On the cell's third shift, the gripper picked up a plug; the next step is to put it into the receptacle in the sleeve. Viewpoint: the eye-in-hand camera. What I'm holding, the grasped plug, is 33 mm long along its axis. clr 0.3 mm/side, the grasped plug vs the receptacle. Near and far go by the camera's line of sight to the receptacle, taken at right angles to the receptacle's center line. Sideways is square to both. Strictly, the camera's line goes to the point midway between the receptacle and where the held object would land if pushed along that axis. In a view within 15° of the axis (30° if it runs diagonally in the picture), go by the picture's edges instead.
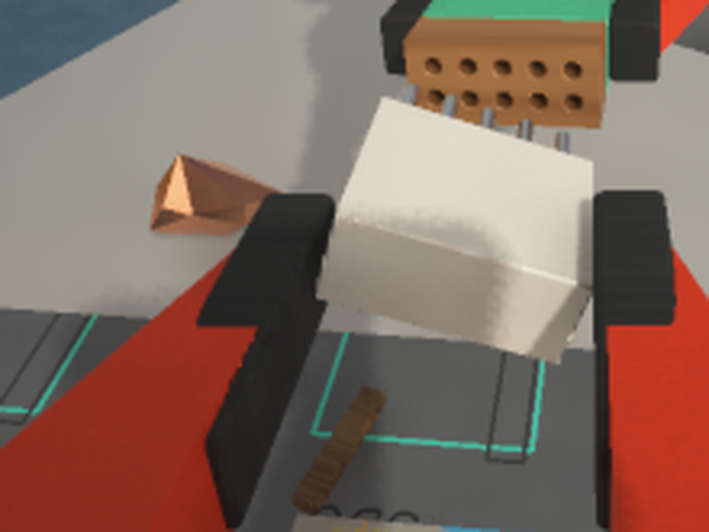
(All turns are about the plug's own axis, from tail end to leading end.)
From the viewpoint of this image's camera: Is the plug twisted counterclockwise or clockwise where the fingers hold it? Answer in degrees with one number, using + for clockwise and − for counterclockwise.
+21
